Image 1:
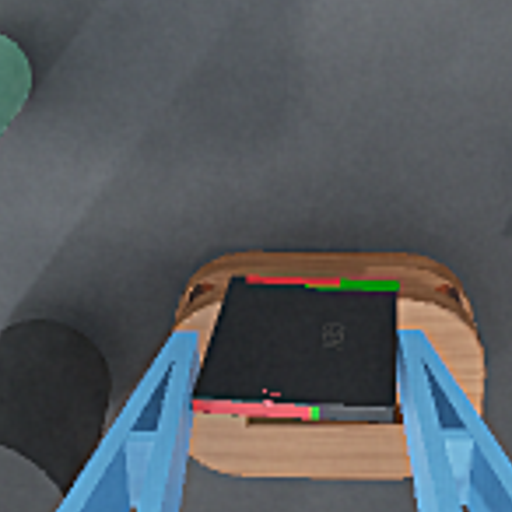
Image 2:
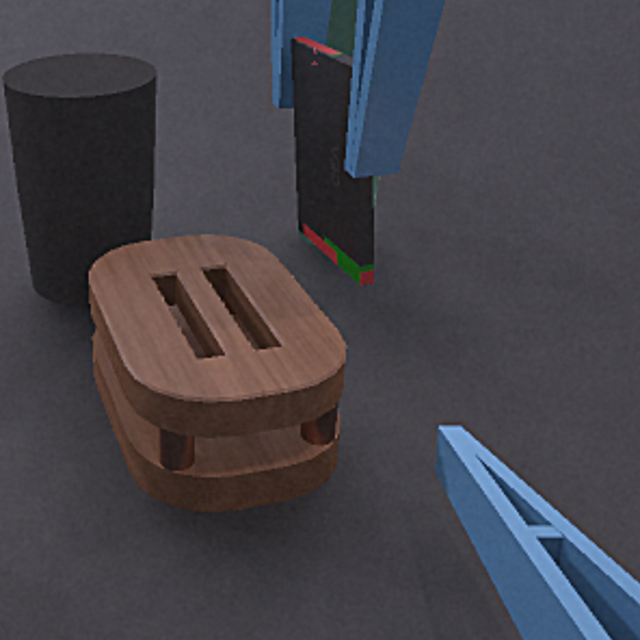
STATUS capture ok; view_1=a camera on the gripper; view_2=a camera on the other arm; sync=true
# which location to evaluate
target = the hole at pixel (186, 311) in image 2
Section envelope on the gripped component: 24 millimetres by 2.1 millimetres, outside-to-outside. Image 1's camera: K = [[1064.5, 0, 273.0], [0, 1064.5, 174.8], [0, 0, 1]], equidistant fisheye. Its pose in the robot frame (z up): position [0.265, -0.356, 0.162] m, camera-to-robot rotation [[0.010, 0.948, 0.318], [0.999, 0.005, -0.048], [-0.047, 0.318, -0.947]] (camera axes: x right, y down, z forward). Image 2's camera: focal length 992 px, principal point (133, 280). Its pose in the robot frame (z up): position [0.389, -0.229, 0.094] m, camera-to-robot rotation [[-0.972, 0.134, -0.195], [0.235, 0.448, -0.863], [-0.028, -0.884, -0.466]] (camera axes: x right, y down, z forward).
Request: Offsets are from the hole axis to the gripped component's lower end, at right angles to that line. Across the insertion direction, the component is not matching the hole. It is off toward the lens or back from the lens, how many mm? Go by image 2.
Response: Back from the lens, 11.4 mm.
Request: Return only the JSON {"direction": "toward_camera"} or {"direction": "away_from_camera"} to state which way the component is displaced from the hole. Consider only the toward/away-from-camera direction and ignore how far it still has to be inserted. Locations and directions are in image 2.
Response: {"direction": "away_from_camera"}
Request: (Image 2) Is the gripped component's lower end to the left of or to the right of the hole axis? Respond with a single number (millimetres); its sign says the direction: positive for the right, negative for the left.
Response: 22.1
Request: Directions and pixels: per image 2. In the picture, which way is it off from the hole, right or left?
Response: right
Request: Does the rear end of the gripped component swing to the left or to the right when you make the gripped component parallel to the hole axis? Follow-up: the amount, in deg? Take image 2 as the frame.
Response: Right, 5°
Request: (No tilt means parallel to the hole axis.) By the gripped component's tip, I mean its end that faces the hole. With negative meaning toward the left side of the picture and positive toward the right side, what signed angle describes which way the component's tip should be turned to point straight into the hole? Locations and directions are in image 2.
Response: -5°
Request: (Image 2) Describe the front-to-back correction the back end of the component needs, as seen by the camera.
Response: Leaning toward the camera
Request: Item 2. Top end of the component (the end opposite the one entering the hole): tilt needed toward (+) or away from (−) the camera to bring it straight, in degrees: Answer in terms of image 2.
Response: 3°
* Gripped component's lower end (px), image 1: (314, 284)
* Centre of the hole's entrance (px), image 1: (331, 415)
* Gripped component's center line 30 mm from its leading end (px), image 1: (293, 402)
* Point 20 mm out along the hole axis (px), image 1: (331, 488)
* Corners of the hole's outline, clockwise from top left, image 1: (248, 403), (414, 404), (413, 426), (248, 425)
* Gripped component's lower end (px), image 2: (333, 255)
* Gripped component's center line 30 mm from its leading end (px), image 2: (329, 64)
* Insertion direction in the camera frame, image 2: [0.03, 0.88, 0.47]
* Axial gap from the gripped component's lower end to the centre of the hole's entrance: 4.6 mm
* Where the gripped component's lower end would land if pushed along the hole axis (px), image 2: (331, 281)
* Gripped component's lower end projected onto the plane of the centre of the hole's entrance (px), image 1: (315, 271)
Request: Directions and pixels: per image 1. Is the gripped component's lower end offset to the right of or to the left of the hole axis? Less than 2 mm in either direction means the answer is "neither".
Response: Left
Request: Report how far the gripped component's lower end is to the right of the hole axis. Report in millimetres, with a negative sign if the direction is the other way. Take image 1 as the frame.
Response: -2.7
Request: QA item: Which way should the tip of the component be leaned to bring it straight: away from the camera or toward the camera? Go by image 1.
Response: The tip should be leaned 4° away from the camera.
